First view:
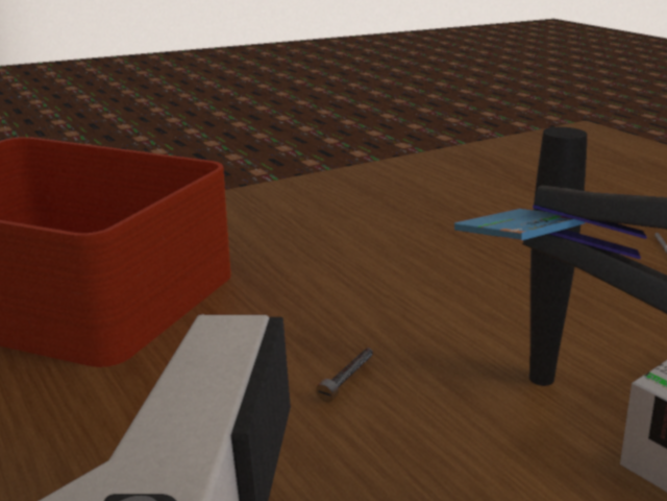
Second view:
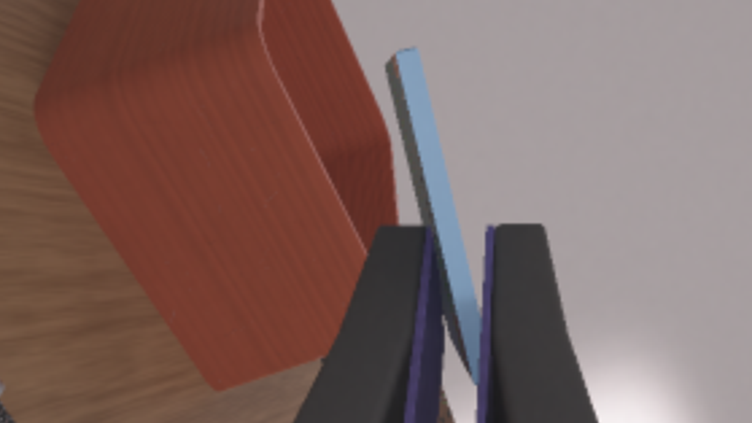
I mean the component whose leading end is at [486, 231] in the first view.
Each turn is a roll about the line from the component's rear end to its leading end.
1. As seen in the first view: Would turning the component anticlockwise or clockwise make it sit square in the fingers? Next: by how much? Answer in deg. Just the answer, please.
10 degrees clockwise

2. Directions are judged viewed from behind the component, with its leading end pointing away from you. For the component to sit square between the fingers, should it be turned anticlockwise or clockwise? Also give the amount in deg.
10 degrees anticlockwise

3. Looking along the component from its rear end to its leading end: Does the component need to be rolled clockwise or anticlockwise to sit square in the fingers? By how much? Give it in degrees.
10 degrees anticlockwise
